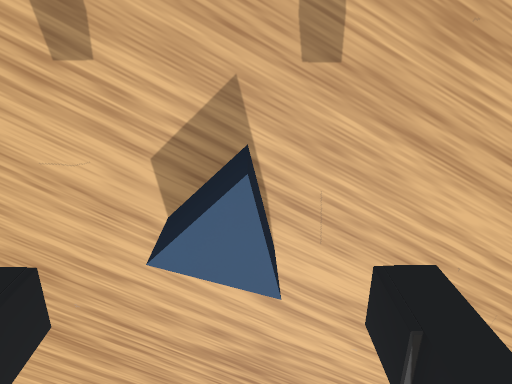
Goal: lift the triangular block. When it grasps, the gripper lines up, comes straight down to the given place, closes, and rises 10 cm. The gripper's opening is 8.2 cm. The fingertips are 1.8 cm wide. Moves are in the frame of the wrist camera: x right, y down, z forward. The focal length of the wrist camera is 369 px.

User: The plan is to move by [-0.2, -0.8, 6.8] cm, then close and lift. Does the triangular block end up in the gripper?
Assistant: Yes.

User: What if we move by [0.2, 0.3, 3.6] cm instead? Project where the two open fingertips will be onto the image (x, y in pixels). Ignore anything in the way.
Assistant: [109, 277] and [343, 276]

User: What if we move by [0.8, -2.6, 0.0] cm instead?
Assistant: [78, 193] and [400, 193]

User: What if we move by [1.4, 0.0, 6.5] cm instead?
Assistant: [165, 254] and [355, 253]
